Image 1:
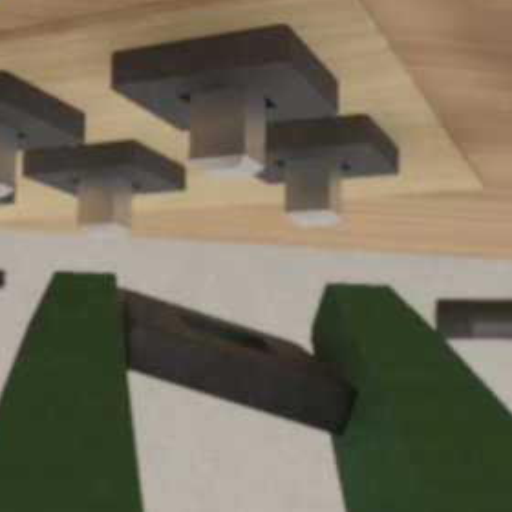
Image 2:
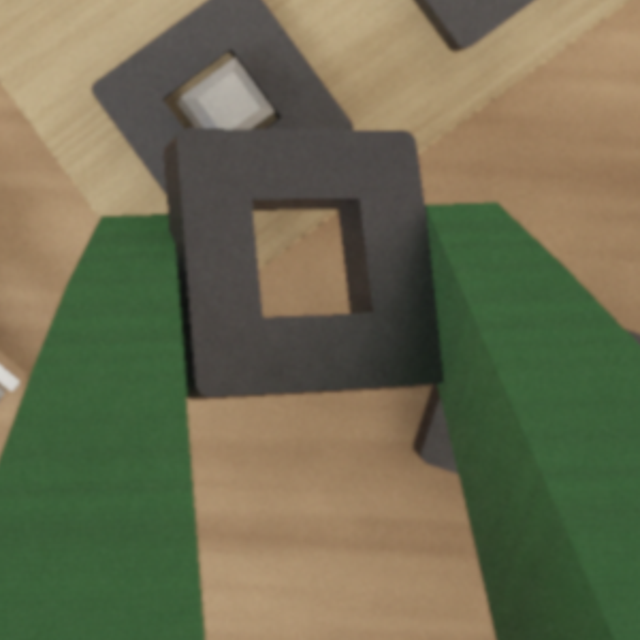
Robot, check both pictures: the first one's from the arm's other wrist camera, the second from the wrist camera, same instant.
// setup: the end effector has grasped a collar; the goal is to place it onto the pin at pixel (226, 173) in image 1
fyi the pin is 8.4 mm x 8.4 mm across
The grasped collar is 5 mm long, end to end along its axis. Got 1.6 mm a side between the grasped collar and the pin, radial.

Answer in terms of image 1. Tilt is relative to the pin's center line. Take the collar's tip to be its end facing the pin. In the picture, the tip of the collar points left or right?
right
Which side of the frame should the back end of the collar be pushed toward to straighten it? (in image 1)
Right
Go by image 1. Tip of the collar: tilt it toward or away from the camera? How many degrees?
Away, 11°
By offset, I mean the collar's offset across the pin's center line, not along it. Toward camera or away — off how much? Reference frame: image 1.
18.9 mm toward the camera.
